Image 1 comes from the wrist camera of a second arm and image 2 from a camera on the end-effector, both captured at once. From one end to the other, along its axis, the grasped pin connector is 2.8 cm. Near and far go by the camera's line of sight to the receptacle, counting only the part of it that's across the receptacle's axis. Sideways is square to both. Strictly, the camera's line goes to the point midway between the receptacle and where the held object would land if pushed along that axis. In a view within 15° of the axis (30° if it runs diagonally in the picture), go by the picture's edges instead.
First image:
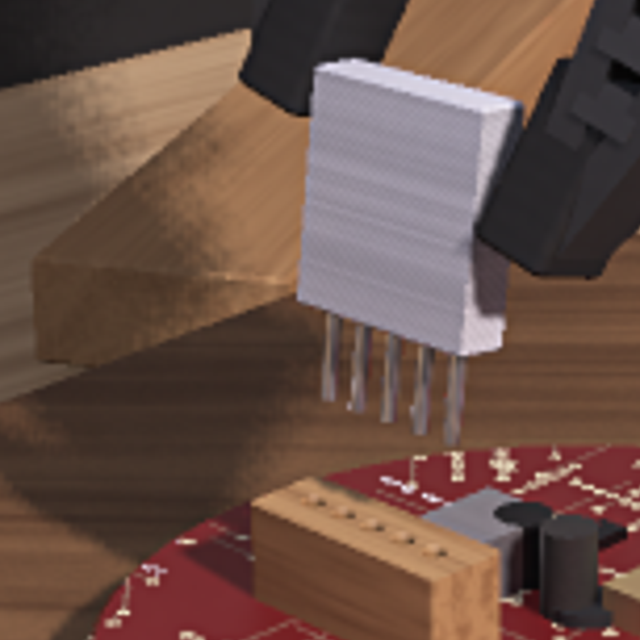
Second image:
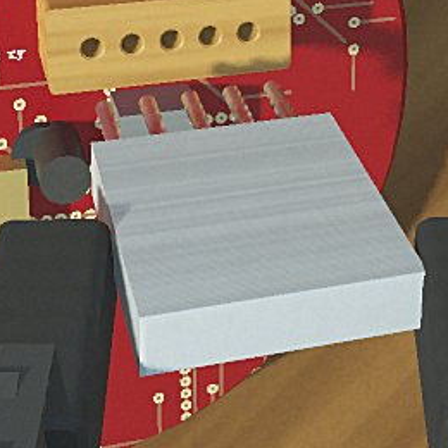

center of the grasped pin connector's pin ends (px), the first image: (388, 420)
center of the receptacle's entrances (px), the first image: (372, 526)
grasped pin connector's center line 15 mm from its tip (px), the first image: (403, 243)
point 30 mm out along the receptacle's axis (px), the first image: (367, 184)
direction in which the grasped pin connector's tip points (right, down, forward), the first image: [0.00, 0.93, 0.37]
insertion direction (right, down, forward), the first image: [0.11, 0.89, 0.44]
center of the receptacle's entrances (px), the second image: (171, 40)
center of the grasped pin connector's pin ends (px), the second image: (189, 97)
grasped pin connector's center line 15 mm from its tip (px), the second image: (235, 203)
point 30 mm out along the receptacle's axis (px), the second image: (260, 196)
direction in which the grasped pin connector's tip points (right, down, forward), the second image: [-0.27, -0.36, 0.89]
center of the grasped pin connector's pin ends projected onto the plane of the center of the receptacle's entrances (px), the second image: (167, 57)
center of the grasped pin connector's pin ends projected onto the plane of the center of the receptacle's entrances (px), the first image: (389, 522)
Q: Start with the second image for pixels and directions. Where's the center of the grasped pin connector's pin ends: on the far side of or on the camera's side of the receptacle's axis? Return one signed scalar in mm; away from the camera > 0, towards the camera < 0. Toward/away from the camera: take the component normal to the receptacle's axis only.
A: 1.2
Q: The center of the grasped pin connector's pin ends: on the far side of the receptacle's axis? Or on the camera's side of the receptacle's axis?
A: far side
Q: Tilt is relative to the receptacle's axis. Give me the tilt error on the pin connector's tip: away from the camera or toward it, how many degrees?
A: Toward the camera, 7°
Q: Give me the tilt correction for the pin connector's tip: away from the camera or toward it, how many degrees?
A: Away from the camera, 7°
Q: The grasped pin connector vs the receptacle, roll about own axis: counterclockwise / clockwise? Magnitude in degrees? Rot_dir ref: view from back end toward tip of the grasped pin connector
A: 0 degrees
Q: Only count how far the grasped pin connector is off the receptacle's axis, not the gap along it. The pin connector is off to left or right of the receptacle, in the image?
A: Left
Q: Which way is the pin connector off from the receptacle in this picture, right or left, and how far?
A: Left, 1.0 mm
